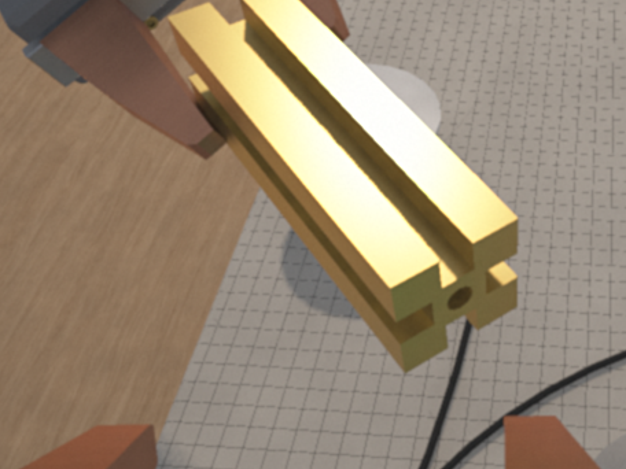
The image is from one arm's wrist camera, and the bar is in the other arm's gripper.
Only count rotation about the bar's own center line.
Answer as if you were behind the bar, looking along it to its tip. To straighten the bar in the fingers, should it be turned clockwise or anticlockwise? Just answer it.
Clockwise
